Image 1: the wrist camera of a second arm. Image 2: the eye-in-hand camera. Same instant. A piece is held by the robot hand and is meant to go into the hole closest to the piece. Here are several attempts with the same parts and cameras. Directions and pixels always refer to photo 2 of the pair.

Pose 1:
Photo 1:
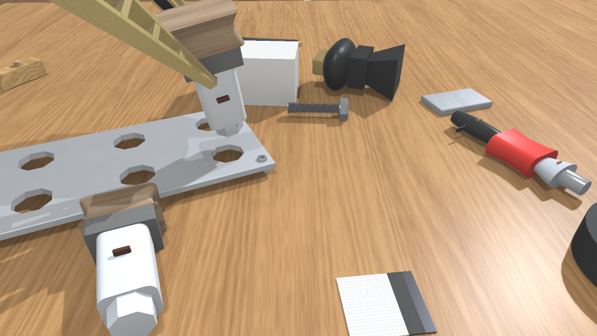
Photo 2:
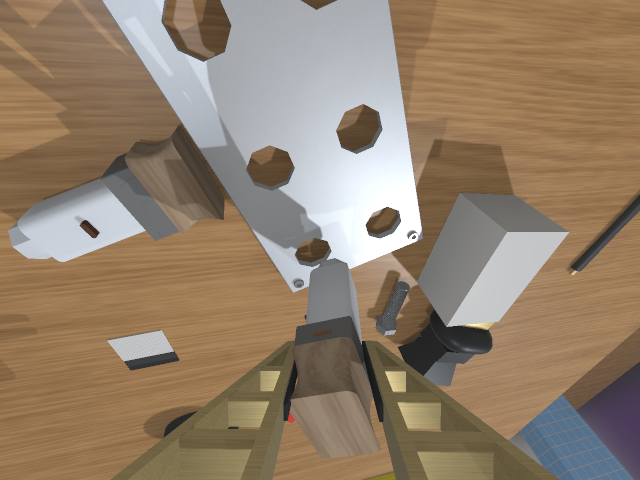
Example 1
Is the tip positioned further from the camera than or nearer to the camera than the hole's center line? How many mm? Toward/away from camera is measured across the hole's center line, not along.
3.3 mm further

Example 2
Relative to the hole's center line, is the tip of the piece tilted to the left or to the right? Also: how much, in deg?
12 degrees right
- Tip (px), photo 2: [333, 271]
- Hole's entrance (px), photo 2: [313, 252]
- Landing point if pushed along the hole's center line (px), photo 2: [326, 253]
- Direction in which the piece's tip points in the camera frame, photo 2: [0.02, -0.54, 0.84]
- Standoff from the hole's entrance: 12.4 mm

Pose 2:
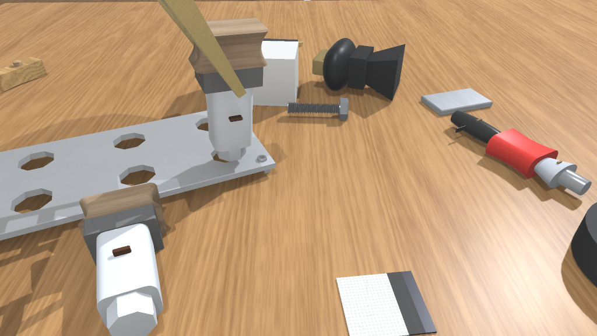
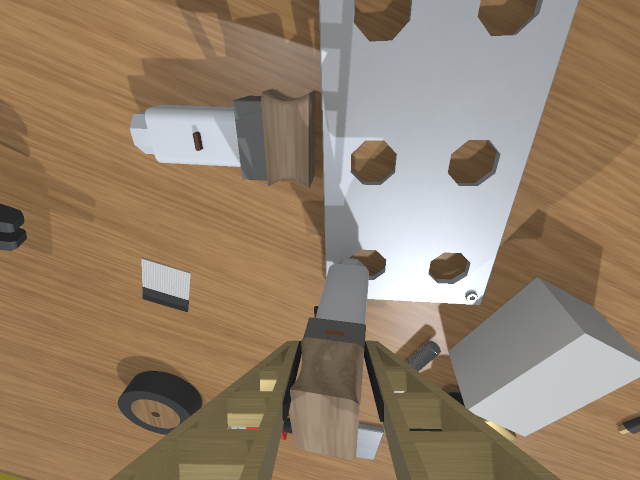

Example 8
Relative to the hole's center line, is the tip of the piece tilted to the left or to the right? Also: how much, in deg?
5 degrees right
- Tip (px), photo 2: [350, 270]
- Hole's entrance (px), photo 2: [367, 265]
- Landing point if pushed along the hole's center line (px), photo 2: [350, 264]
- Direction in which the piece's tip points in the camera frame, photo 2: [0.19, -0.55, 0.82]
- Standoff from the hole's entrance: 4.6 mm
